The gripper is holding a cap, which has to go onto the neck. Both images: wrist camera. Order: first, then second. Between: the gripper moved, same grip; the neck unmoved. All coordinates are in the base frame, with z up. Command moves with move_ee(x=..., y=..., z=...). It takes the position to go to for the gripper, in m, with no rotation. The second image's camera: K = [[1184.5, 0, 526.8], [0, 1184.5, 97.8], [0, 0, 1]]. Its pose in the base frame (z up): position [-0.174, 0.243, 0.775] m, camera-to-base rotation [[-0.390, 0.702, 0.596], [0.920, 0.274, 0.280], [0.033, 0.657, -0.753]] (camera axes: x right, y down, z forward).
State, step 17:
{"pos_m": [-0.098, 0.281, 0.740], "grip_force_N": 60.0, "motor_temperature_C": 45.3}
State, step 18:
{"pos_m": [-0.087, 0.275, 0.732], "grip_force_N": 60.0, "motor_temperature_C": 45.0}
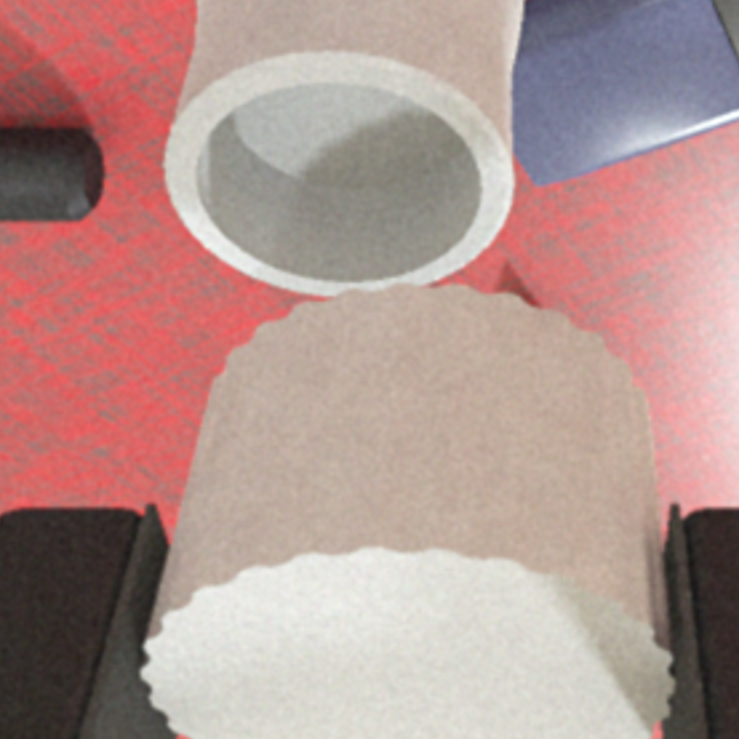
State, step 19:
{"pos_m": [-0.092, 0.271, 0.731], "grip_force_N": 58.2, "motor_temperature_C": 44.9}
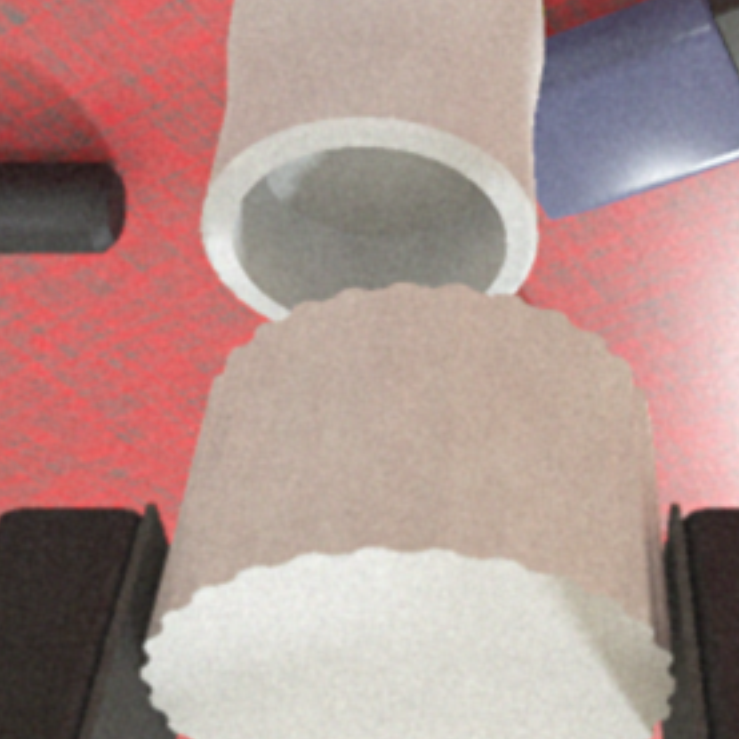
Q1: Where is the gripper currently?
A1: [-0.092, 0.271, 0.731]

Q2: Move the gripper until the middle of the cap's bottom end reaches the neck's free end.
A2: move_ee(x=-0.097, y=0.263, z=0.717)

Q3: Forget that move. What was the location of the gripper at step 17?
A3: [-0.098, 0.281, 0.740]
